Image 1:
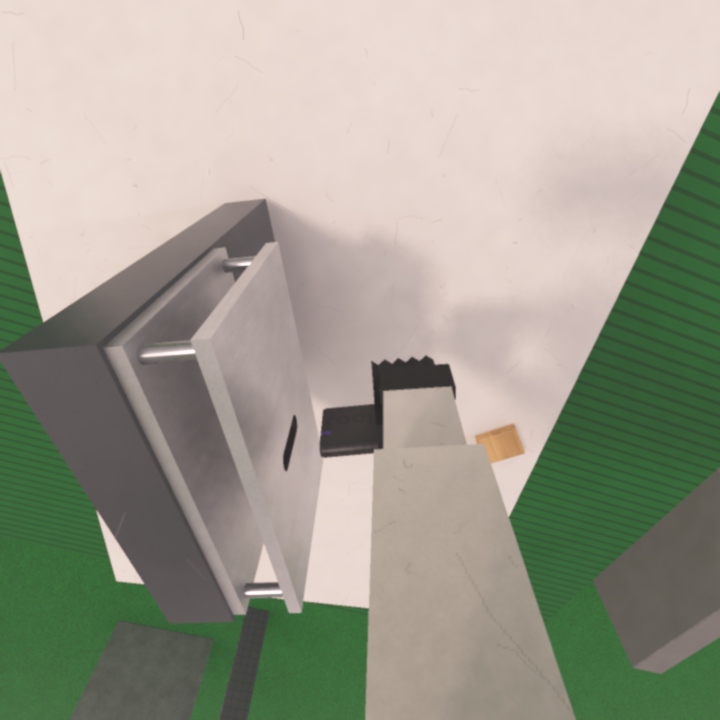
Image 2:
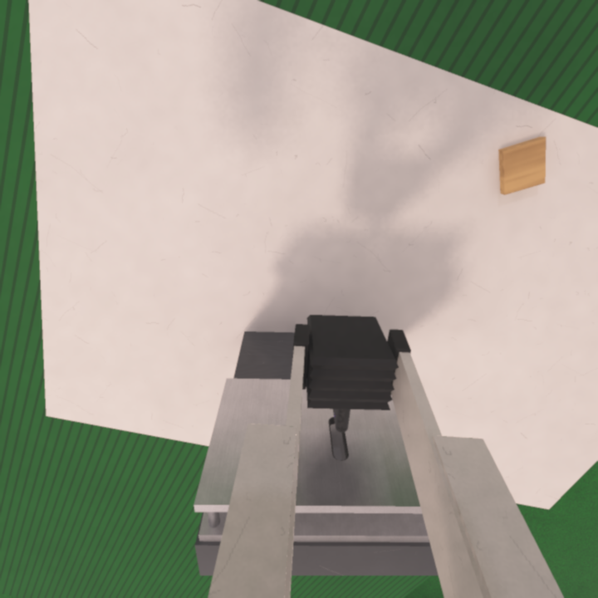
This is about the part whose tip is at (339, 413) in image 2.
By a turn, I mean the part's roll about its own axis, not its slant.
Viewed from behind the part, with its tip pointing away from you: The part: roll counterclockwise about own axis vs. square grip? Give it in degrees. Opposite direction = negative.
3

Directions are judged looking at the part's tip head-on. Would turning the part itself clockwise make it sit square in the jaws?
No

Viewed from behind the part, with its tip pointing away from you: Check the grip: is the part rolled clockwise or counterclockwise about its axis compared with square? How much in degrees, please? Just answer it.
Counterclockwise, 3 deg

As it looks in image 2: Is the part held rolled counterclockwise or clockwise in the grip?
Counterclockwise
